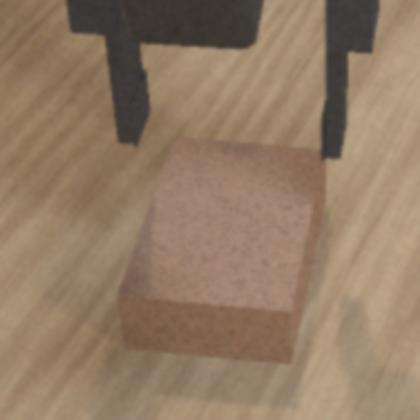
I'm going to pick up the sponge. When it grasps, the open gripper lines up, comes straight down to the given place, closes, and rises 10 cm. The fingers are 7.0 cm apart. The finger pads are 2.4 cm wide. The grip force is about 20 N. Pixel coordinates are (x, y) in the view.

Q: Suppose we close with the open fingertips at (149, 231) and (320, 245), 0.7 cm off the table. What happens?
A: It's held firmly, and lifts cleanly.
